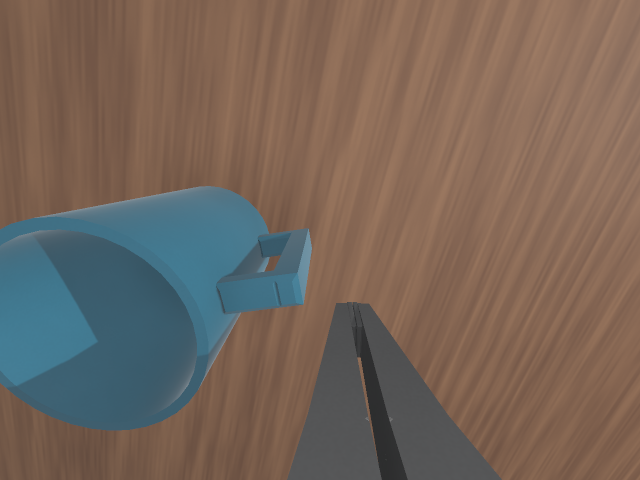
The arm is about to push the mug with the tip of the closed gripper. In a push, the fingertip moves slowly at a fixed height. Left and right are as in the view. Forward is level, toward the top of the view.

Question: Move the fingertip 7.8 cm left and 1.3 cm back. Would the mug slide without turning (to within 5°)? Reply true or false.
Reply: false

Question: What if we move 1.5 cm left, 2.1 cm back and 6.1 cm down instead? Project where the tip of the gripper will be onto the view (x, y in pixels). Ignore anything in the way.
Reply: (316, 292)

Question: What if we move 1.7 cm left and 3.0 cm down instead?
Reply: (310, 281)

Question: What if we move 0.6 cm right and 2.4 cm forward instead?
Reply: (371, 255)

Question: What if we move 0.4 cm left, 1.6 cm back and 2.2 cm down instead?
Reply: (337, 320)

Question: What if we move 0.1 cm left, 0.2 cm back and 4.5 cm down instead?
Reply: (341, 272)
